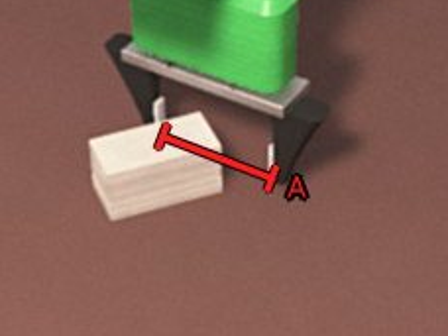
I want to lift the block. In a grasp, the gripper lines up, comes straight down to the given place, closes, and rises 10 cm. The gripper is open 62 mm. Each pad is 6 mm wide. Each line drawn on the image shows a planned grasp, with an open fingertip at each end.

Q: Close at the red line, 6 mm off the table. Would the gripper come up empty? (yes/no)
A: yes
